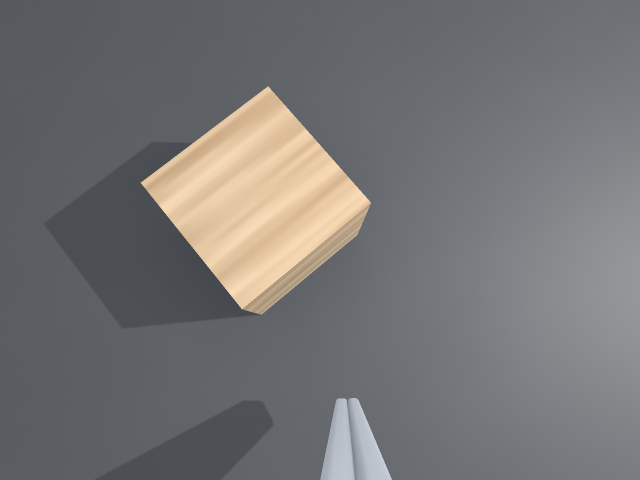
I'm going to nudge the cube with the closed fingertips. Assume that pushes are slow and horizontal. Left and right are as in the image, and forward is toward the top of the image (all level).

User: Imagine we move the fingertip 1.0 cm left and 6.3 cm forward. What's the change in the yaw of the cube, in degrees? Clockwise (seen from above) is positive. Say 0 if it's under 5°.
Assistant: -17

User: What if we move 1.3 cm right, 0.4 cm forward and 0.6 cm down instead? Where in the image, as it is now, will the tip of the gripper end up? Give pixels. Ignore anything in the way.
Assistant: (383, 394)

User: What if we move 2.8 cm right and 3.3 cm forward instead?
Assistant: (425, 312)

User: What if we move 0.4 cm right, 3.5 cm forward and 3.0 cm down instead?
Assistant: (350, 309)

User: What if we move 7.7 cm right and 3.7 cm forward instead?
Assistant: (564, 298)
